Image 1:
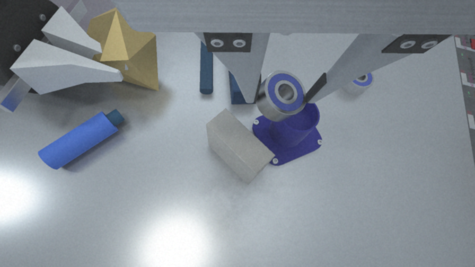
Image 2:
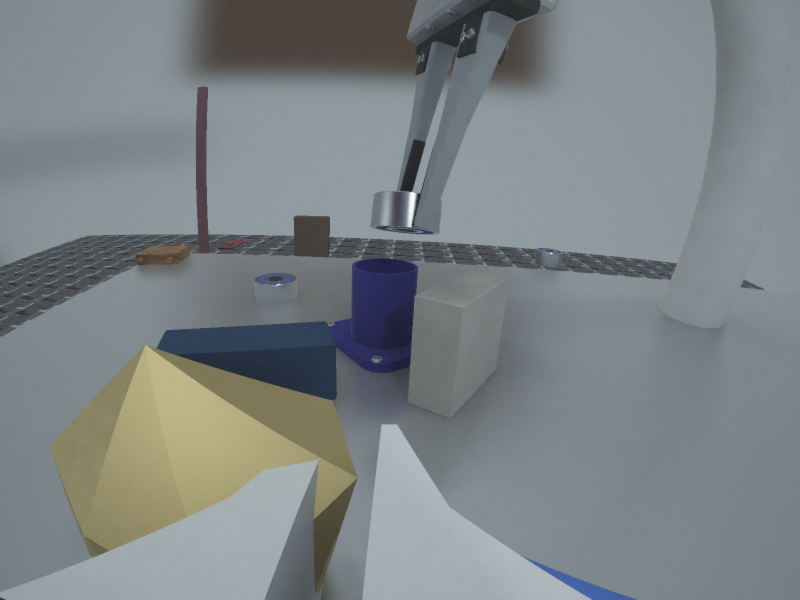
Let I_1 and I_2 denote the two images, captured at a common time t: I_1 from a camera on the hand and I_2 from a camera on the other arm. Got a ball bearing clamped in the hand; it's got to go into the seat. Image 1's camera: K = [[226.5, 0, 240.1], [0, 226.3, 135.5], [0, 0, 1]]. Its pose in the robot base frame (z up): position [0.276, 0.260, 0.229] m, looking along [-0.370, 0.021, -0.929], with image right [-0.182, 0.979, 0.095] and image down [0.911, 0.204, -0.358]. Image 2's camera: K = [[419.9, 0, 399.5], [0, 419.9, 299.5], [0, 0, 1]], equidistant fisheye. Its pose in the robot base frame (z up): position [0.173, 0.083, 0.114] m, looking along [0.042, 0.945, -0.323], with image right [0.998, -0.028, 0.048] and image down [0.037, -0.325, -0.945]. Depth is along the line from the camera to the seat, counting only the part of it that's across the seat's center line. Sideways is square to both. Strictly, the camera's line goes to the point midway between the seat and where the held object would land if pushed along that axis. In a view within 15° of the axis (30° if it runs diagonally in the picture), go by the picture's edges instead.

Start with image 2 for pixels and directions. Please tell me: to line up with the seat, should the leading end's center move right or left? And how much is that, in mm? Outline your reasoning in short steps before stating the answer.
Leading end at (404, 230), seat at (385, 265)
Gap along the axis ≈ 25.0 mm
Pushed straight in, it lands at (402, 279)
Its miss has a component of 17.8 px right
Scale that way ≈ 1.88 px/mm
Offset = 17.8 / 1.88 = 9.5 mm
So: left, 9.5 mm
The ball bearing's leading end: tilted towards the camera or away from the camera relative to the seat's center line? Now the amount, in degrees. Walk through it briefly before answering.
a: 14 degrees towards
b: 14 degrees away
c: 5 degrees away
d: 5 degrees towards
If it were straight, the ball bearing would be seen about 81° from end-on
It's seen about 95° from end-on
Its rear end leans 95 - 81 = 14° away from the camera, so its leading end points towards the camera
So: a
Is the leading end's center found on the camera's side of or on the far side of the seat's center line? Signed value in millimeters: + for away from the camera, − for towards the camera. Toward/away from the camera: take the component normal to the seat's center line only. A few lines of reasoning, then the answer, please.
Image 2: leading end at (404, 230), seat at (385, 265)
Image 1: leading end at (275, 100), seat at (299, 112)
Let g be the gap along the axis, d the offset away from image 2's camera, and s the offset to the right in image 2
s ≈ 9.4 mm
In image 2 it looks 17.6 mm out along the axis: 0.97 g + 0.25 d - 0.01 s = 17.6
In image 1 it looks -20.0 mm across the axis (right is positive): 0.91 d + 0.43 s = -20.0
Solving: g = 25.1 mm, d = -26.4 mm
So: -26.4
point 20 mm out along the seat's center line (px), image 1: (307, 101)
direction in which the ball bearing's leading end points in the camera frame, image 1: [-0.33, 0.24, 0.91]
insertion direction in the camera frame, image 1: [-0.09, 0.36, 0.93]
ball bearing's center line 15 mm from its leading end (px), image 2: (407, 200)
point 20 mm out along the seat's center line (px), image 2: (386, 230)
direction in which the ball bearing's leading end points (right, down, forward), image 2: [-0.10, 0.99, 0.07]
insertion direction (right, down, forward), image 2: [-0.05, 0.95, 0.32]
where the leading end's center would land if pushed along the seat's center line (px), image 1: (268, 115)
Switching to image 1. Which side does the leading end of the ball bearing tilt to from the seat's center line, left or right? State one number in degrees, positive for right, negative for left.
-15
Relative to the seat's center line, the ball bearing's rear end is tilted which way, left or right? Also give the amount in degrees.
right, 15 degrees
